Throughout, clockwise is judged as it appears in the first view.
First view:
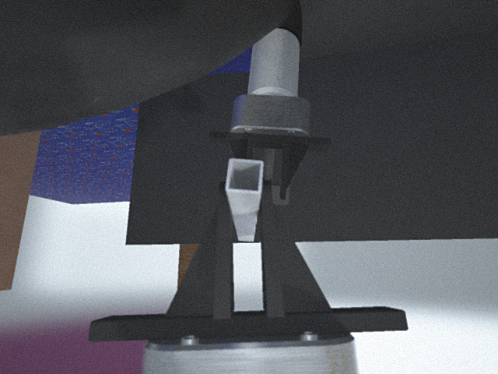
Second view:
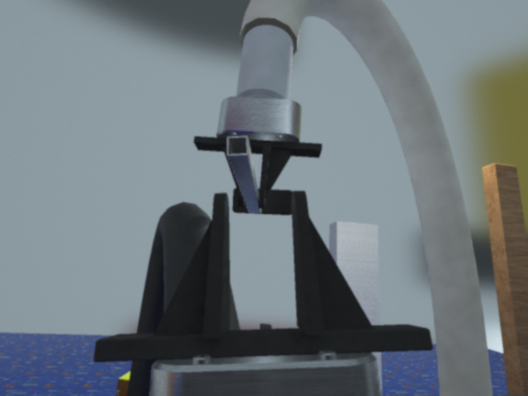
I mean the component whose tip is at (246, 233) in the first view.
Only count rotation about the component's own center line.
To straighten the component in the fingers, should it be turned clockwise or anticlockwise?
Anticlockwise
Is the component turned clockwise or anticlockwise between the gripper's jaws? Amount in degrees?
Clockwise, 6.7°
